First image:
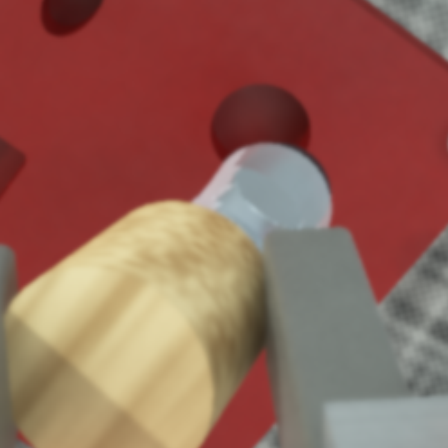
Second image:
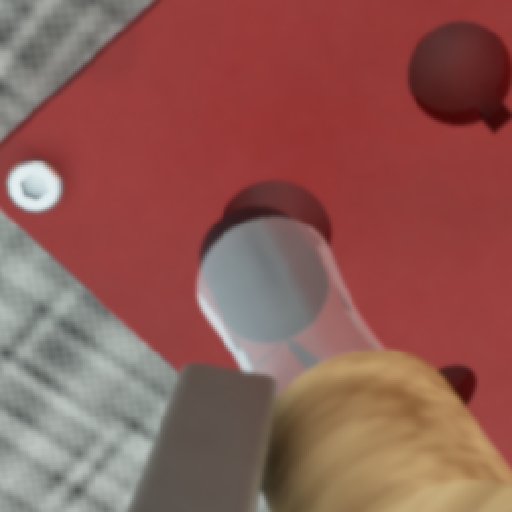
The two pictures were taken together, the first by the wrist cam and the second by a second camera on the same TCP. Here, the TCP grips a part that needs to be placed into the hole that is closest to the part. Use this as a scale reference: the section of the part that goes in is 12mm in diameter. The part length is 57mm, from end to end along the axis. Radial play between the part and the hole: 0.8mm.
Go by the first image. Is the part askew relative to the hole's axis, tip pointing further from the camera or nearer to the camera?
further
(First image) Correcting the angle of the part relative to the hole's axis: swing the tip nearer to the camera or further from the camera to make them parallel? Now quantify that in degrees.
nearer, 4.7°
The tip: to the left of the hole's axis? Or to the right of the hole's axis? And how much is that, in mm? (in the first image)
right, 3.0 mm
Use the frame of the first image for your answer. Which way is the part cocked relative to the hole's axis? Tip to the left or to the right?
right
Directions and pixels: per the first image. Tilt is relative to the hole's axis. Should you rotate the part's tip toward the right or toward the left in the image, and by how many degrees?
Toward the left, 16.5°
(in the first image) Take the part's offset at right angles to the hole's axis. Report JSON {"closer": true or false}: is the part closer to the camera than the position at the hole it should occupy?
{"closer": false}
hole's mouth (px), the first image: (260, 132)
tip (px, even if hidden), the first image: (285, 188)
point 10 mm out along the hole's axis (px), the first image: (260, 156)
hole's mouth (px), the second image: (275, 233)
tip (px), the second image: (250, 252)
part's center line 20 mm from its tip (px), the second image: (301, 342)
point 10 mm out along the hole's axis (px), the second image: (275, 263)
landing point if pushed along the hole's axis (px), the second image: (253, 209)
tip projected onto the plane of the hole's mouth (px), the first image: (283, 149)
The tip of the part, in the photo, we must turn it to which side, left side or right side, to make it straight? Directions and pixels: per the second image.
right
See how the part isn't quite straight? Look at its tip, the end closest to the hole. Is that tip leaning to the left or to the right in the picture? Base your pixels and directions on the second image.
Left
